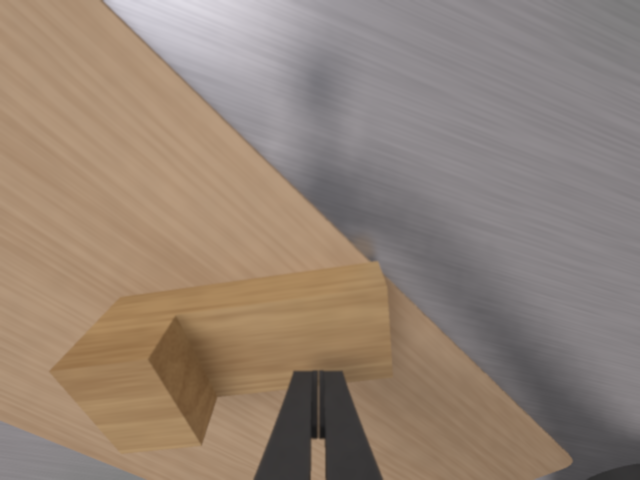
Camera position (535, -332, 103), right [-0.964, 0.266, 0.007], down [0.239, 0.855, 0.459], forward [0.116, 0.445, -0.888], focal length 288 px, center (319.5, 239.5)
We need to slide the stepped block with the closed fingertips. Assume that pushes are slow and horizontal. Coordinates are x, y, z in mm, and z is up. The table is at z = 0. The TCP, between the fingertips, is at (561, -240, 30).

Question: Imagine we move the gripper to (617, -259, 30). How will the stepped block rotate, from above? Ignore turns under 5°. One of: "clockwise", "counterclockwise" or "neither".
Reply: neither

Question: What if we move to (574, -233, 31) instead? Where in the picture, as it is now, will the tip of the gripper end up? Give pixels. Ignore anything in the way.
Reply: (290, 396)
